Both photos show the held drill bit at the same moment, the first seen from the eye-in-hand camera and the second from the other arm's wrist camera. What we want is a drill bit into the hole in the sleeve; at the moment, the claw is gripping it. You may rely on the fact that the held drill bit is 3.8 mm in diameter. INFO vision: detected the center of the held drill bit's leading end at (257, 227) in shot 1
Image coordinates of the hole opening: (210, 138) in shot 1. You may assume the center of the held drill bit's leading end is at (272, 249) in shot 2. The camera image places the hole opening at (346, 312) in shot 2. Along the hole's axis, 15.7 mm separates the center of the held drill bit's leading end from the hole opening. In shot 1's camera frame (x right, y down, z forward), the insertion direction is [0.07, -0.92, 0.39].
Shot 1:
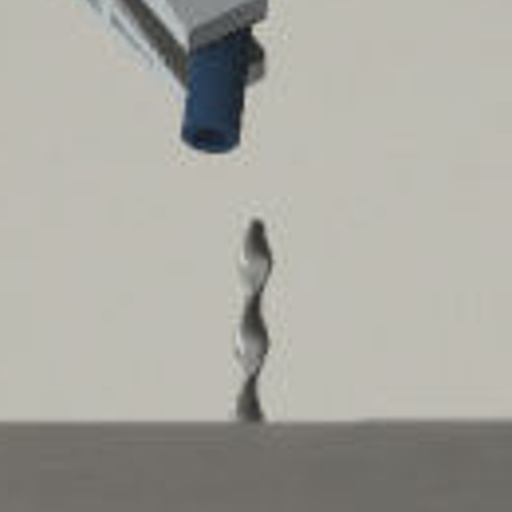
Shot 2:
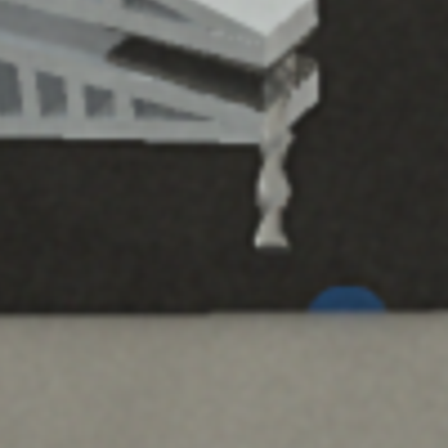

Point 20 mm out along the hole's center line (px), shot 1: (193, 288)
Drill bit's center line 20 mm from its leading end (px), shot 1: (248, 397)
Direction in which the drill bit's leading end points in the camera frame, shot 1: [0.03, -0.92, 0.39]
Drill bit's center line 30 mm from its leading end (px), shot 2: (278, 79)
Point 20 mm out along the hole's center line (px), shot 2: (345, 171)
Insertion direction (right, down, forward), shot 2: [0.02, 0.71, -0.71]
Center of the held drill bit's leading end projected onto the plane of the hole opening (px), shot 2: (268, 361)
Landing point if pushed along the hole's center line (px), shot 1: (268, 107)

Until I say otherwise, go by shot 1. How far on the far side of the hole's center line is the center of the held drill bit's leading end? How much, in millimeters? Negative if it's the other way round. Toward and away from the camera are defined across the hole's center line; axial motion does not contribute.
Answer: -8

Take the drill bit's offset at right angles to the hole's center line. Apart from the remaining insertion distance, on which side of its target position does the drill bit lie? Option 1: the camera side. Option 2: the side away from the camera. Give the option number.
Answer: 1

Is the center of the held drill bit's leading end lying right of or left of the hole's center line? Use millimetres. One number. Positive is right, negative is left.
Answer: 6

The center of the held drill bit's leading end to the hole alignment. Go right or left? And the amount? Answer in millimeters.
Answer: Left, 6 mm

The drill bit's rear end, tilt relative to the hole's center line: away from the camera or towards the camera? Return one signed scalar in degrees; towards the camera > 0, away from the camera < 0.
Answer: 0

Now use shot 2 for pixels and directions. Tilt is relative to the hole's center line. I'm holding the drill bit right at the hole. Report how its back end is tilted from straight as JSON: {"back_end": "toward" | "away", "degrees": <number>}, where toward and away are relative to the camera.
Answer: {"back_end": "away", "degrees": 2}

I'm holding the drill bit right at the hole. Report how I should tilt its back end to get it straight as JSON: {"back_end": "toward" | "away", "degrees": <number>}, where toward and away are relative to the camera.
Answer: {"back_end": "toward", "degrees": 2}
